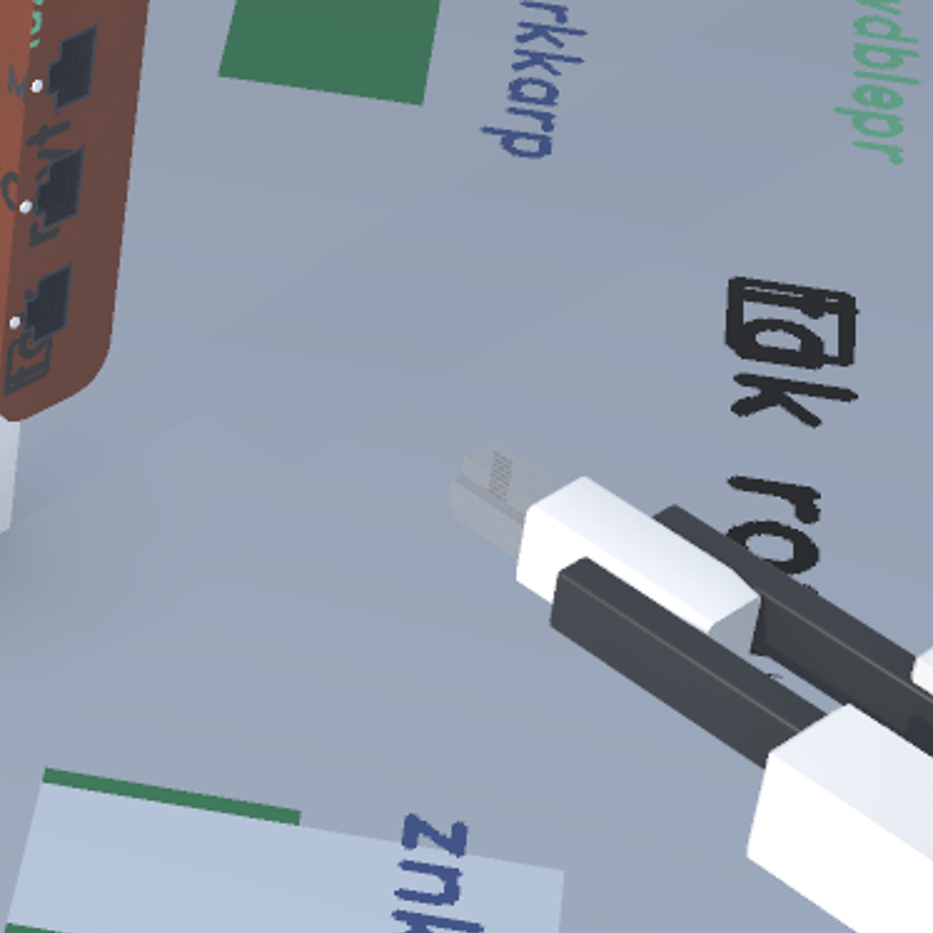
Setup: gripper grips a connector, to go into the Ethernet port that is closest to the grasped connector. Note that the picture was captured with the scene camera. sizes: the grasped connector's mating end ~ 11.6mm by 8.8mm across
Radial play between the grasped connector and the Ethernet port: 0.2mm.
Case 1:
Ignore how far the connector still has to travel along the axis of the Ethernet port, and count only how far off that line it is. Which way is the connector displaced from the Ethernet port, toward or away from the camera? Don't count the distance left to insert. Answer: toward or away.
away
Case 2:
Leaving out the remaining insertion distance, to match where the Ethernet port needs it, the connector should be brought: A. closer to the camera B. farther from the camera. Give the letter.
A
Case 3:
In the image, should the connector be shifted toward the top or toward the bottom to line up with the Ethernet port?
Toward the top
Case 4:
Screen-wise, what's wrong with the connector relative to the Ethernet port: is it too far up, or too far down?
It's too far down on the screen.
